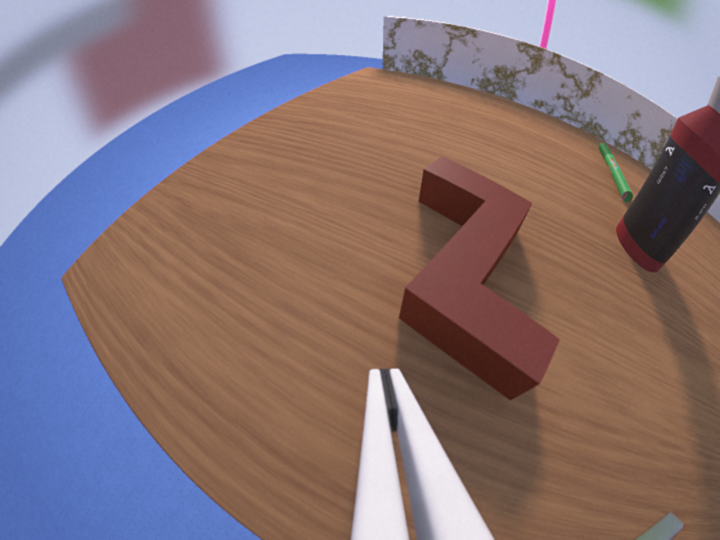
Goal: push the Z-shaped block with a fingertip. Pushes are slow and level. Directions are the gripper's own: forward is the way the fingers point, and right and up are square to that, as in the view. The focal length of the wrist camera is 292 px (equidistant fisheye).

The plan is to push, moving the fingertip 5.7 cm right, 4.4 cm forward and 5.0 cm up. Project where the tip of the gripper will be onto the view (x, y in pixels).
(471, 262)

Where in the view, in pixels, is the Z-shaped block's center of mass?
(476, 253)

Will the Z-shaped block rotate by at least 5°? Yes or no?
No

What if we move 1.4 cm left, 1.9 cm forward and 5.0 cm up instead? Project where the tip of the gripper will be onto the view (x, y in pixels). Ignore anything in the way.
(352, 267)

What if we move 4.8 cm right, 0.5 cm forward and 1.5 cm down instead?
(476, 393)

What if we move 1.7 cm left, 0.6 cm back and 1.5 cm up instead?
(344, 353)

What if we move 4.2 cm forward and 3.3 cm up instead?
(378, 293)
